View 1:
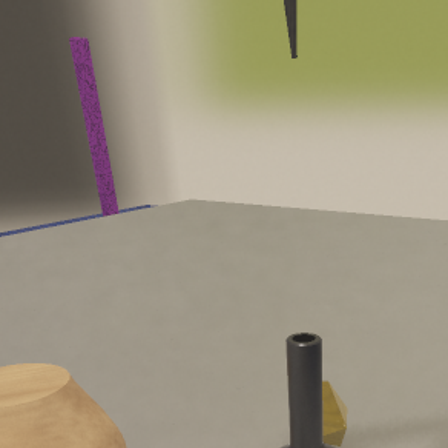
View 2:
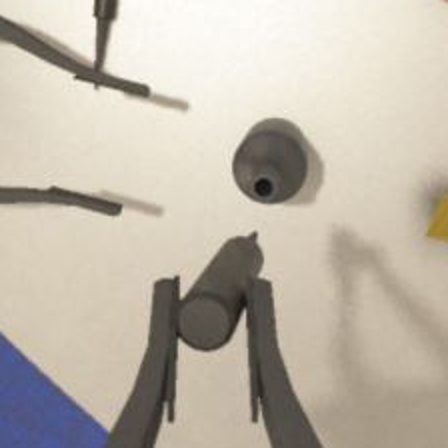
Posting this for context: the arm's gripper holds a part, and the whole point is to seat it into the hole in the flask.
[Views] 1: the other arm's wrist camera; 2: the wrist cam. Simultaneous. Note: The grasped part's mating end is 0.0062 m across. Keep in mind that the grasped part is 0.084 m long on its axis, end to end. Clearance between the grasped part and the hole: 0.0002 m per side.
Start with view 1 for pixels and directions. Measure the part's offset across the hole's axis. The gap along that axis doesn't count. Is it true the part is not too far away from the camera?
No
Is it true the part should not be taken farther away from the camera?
Yes
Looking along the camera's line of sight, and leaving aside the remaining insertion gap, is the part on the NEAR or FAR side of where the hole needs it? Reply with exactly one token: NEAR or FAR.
FAR
